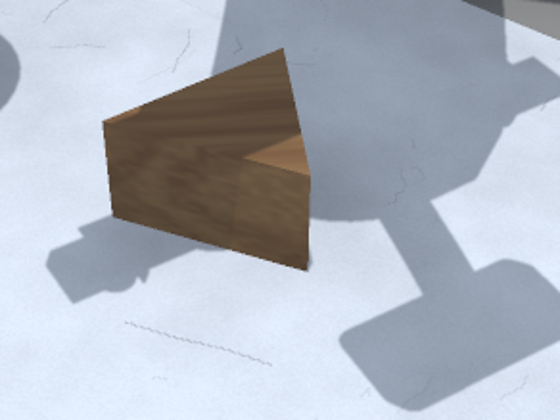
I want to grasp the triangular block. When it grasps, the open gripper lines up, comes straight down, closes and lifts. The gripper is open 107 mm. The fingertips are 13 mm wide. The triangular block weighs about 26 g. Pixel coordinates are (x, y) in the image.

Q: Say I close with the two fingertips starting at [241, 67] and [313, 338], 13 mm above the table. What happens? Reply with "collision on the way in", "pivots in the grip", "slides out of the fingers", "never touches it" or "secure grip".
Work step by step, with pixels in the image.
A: Way in: clear.
The fingers overlap it by 20 mm from their tips.
Width at the pads: 50 mm
Once gripped, the pads press on it about 10° from head-on.
Weight: about 26 g
Center of mass: [233, 161], 11 mm horizontally from the middle of where it's gripped
The pads can hold that.
Answer: secure grip
